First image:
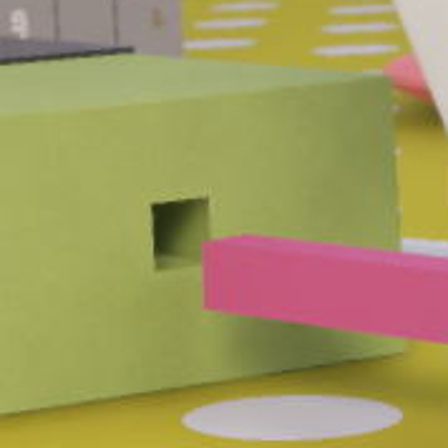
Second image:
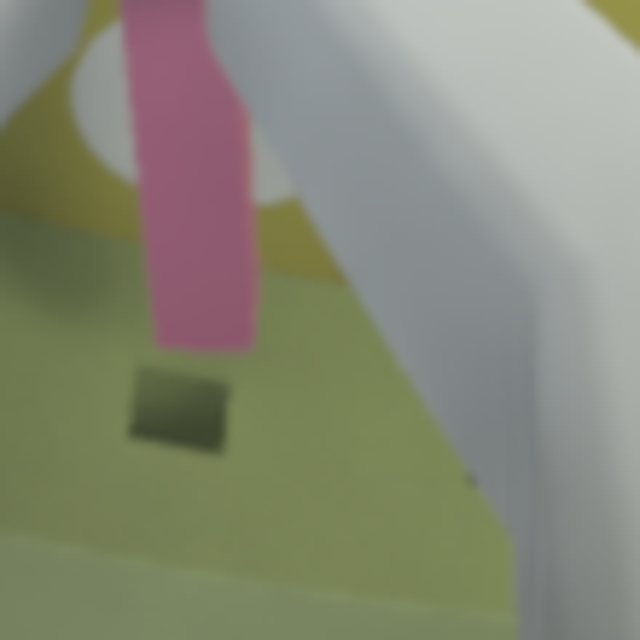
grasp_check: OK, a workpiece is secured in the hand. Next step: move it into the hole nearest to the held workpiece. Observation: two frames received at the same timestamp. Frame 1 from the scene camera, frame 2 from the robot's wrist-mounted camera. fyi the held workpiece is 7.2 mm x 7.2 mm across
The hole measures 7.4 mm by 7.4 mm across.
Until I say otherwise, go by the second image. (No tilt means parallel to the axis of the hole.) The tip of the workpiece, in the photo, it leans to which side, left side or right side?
right

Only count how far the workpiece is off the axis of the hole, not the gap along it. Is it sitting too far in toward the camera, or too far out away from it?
Too far out away from it
